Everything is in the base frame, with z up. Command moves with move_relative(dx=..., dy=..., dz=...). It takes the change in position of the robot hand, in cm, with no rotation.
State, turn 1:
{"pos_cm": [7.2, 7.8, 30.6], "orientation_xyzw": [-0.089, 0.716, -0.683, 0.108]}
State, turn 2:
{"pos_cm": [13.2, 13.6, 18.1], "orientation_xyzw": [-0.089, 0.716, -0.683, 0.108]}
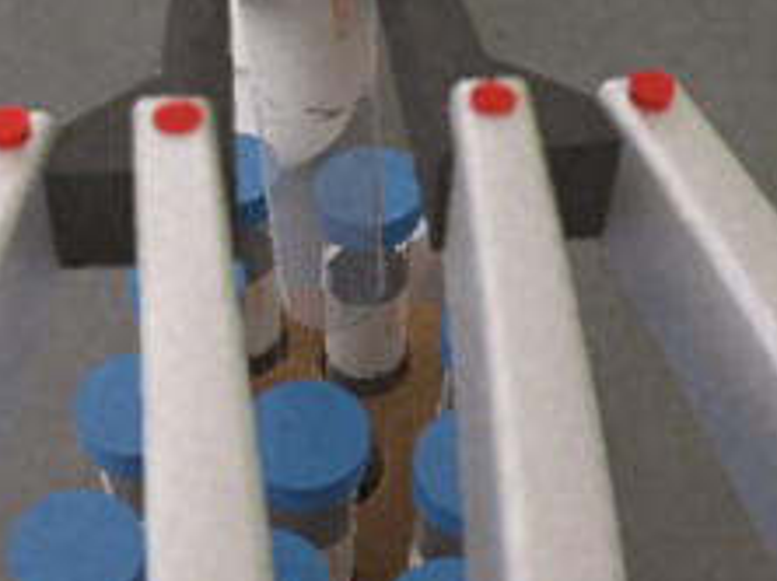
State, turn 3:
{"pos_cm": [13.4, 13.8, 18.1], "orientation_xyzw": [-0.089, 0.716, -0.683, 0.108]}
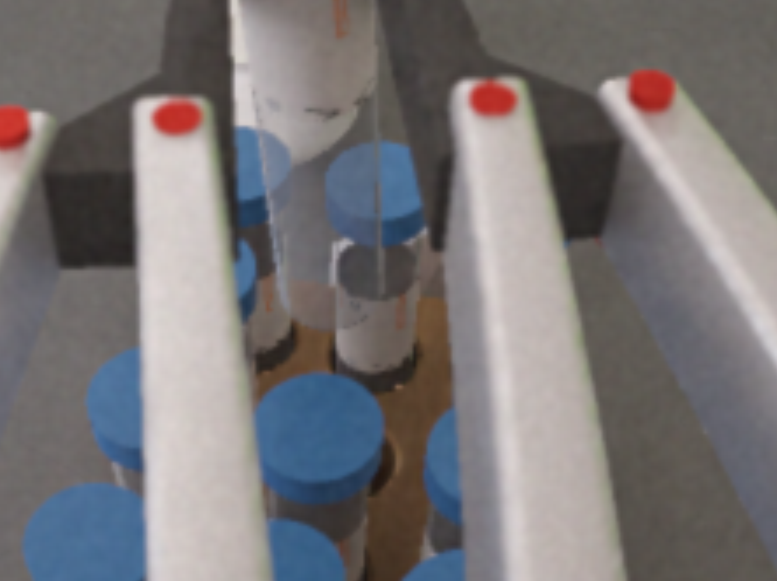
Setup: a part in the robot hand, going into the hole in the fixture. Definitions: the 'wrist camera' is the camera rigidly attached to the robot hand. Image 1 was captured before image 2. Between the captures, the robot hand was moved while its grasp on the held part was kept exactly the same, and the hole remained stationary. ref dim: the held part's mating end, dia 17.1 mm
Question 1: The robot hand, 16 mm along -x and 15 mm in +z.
move_relative(dx=-1.6, dy=0.0, dz=1.5)
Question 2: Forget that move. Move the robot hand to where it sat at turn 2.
move_relative(dx=-0.2, dy=-0.2, dz=0.0)
